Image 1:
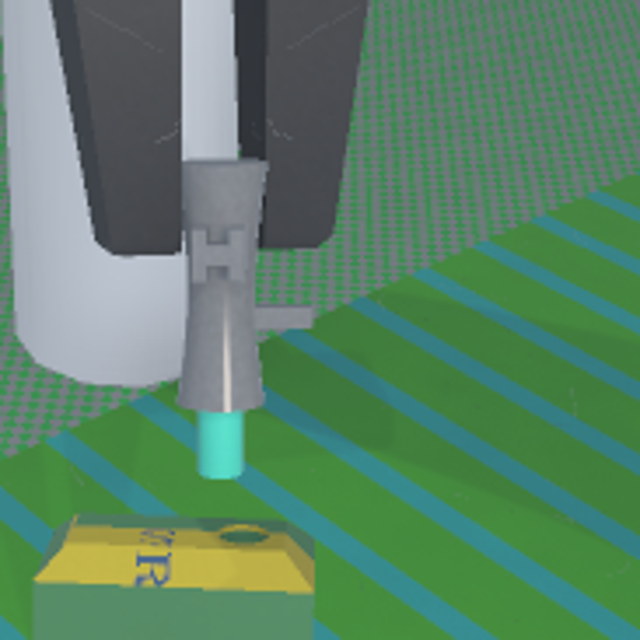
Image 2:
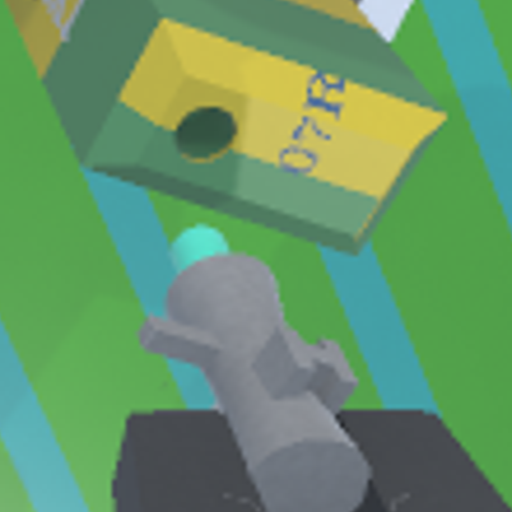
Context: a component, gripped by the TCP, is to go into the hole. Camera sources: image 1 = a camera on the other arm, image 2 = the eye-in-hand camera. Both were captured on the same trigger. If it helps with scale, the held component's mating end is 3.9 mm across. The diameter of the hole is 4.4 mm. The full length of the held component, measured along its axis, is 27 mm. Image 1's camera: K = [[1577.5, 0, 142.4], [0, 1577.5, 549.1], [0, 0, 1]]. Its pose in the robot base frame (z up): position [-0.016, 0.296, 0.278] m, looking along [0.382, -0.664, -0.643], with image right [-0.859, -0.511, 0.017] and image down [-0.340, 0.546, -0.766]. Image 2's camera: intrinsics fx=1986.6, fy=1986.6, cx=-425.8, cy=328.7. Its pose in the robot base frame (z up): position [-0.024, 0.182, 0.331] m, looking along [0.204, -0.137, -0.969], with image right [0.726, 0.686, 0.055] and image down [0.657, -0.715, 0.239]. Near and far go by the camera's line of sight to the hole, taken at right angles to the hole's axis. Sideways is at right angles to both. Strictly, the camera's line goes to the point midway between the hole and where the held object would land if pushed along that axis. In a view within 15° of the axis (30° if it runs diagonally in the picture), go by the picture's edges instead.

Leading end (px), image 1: (220, 473)
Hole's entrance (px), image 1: (243, 534)
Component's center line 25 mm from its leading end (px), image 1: (221, 181)
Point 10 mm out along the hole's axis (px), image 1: (246, 419)
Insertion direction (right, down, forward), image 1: [0.00, 0.93, 0.36]
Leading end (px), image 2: (197, 247)
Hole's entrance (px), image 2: (205, 134)
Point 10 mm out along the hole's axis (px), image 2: (245, 202)
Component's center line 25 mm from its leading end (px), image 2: (299, 471)
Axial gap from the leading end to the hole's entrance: 2.9 mm
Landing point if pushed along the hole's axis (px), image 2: (186, 228)
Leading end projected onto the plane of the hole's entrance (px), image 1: (219, 504)

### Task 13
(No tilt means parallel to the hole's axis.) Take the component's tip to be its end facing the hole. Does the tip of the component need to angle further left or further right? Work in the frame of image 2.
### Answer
Further left

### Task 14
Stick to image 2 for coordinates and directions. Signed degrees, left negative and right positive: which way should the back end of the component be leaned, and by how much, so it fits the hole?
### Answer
+2°

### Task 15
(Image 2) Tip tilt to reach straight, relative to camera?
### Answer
3° away from the camera.

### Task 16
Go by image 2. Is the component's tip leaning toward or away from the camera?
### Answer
It's leaning toward the camera.

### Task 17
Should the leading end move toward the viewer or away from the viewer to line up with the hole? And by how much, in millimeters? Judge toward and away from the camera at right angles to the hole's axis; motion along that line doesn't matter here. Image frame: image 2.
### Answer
Toward, 6.3 mm

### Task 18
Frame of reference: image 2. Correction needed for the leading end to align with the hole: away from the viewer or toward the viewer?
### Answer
Toward
